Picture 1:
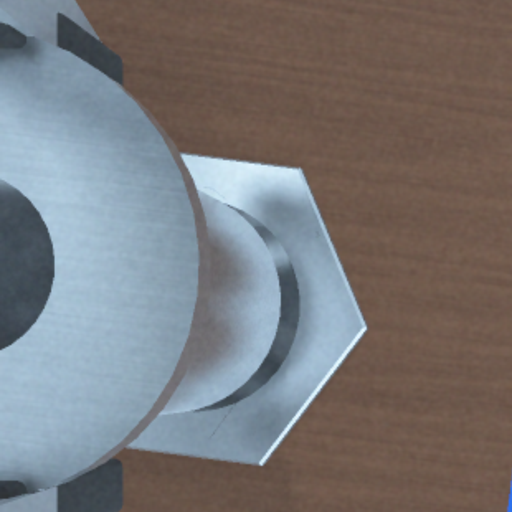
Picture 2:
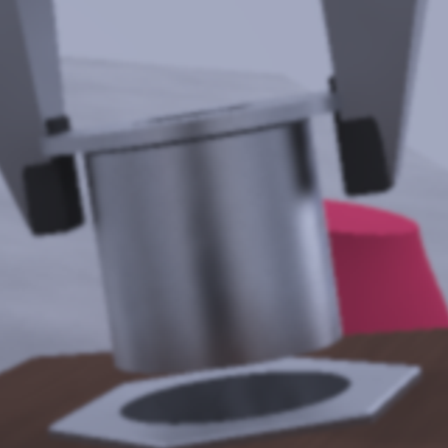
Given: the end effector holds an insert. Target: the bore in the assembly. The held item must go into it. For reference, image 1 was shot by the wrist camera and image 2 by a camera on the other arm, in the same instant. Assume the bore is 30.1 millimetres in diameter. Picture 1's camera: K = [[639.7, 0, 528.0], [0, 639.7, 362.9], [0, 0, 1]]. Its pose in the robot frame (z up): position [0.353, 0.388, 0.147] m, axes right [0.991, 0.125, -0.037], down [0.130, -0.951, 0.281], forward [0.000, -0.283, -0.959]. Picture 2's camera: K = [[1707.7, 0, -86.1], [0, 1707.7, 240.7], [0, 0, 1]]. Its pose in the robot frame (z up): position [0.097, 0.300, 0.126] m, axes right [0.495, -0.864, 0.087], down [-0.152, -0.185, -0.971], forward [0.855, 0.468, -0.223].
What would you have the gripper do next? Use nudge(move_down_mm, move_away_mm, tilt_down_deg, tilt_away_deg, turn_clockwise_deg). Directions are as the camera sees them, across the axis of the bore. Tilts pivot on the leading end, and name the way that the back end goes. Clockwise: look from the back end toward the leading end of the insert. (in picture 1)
nudge(0.0, 0.1, 0, 0, 0)
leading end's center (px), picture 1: (168, 300)
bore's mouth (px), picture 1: (193, 305)
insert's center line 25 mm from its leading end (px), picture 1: (15, 274)
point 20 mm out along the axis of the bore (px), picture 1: (98, 288)
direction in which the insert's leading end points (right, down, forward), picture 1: [0.00, 0.00, 1.00]
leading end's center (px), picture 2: (226, 348)
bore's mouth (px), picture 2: (233, 396)
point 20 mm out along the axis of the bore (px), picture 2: (211, 245)
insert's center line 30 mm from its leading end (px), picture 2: (192, 120)
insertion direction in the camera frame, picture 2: [0.16, 0.98, 0.08]
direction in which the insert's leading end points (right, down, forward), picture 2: [0.16, 0.98, 0.08]
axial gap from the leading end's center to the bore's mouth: 6.4 mm
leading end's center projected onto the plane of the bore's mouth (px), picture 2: (234, 396)
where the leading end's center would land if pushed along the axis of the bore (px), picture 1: (194, 305)

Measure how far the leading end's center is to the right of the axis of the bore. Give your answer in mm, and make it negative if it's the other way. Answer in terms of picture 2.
0.0

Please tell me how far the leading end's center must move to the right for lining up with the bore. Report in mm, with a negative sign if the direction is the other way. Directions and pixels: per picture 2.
0.0
